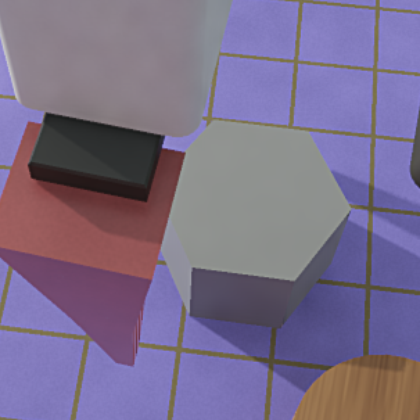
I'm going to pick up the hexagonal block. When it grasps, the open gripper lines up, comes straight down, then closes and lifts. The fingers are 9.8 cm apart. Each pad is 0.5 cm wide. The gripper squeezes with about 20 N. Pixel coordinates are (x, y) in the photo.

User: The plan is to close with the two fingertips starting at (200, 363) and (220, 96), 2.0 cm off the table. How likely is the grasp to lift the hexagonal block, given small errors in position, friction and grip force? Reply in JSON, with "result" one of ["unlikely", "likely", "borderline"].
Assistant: {"result": "likely"}
